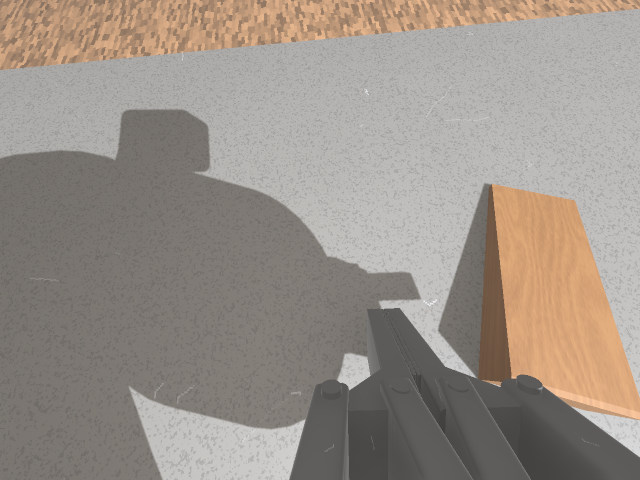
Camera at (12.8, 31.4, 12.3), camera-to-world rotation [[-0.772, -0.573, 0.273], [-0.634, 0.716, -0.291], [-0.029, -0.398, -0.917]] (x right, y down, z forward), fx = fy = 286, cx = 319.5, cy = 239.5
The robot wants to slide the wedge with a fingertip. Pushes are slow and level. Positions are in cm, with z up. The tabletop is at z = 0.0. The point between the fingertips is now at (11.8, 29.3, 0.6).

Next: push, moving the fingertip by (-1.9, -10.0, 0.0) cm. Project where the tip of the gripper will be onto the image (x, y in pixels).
(538, 188)

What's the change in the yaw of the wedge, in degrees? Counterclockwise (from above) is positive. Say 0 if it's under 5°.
-22

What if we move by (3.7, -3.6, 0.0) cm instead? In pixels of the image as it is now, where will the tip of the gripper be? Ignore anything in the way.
(359, 216)

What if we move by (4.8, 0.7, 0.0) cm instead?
(281, 271)

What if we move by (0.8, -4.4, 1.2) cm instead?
(434, 227)
